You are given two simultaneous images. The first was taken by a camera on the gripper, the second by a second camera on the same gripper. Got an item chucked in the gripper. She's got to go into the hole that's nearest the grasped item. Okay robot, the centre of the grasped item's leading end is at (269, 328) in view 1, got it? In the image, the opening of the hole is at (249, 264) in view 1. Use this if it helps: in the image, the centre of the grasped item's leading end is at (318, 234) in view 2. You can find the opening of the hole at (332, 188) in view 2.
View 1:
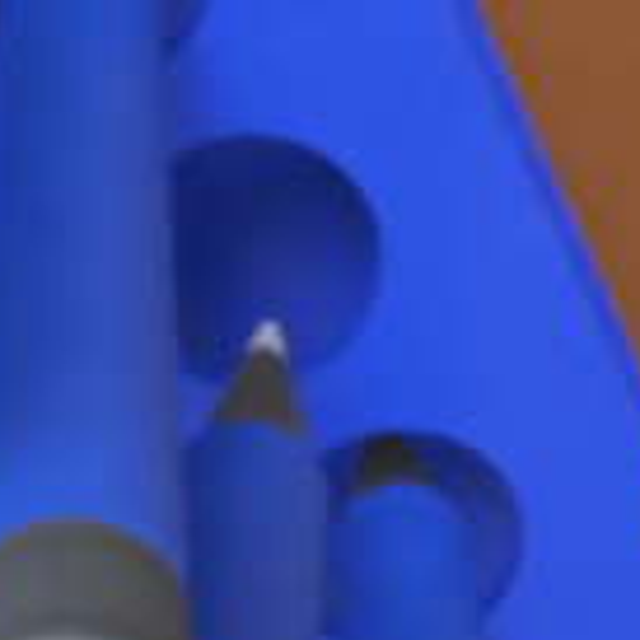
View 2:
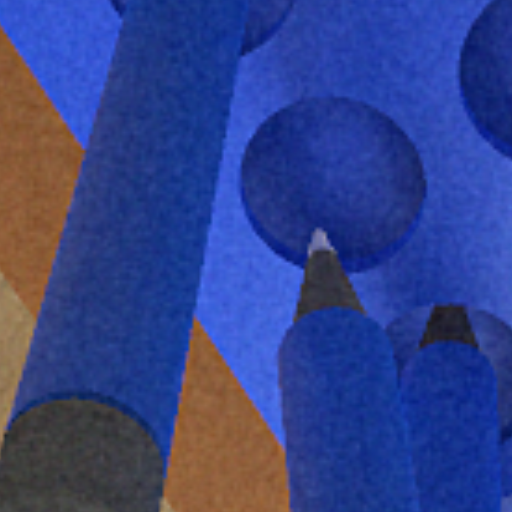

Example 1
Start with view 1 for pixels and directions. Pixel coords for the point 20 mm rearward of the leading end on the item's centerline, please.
(248, 474)

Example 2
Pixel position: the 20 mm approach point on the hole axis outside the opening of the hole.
(261, 401)

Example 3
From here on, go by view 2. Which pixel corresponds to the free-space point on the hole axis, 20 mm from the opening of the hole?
(324, 289)

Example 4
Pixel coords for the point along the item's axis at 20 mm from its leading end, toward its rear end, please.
(333, 343)

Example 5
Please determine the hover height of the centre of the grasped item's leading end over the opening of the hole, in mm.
9.6 mm

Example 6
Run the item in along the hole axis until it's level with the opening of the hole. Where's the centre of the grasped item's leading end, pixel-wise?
(323, 187)

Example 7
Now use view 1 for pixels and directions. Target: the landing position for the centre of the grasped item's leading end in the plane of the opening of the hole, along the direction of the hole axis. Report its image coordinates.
(263, 265)

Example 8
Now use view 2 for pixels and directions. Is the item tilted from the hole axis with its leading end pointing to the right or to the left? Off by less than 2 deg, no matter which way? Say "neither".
left

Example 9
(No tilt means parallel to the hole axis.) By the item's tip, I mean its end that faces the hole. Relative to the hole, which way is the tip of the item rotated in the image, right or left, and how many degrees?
Left, 6 degrees

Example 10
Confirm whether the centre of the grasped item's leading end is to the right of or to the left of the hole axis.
left
